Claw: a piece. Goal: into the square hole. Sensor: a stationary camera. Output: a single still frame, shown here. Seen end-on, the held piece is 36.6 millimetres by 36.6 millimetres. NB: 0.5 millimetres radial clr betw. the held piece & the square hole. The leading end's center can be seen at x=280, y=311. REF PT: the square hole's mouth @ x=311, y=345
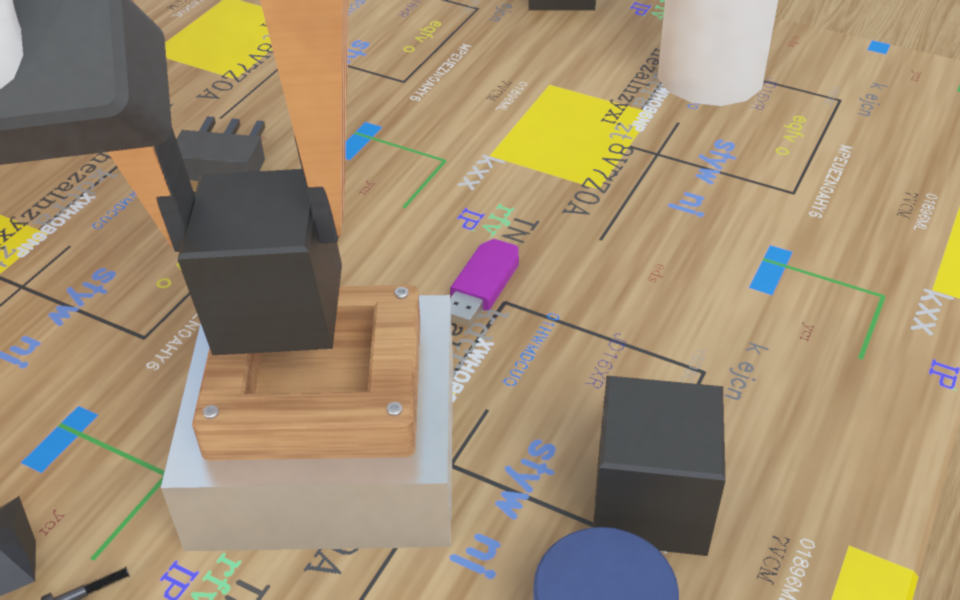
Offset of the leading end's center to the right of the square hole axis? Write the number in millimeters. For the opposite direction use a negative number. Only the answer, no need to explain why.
-7.5
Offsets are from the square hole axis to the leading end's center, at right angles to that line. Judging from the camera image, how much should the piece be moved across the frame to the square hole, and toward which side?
7.5 mm toward the right
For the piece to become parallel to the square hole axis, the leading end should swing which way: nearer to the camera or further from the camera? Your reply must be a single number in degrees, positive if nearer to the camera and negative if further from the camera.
0
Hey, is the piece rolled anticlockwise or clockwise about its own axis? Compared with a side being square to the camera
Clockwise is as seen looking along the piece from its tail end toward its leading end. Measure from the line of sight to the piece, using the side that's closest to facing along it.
Clockwise
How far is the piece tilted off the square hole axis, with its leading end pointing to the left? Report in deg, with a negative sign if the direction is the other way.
-3
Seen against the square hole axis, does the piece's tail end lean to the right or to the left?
Left
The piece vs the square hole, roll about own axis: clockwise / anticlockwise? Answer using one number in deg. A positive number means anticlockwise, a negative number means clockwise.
0
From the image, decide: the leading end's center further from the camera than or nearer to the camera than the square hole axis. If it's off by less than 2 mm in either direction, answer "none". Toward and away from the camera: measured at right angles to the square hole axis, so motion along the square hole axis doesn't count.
Further
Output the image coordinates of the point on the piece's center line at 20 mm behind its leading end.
x=267, y=265
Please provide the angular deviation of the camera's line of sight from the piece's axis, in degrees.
46
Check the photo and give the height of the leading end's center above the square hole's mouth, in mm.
10.5
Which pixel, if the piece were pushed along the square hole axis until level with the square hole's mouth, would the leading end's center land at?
x=284, y=334
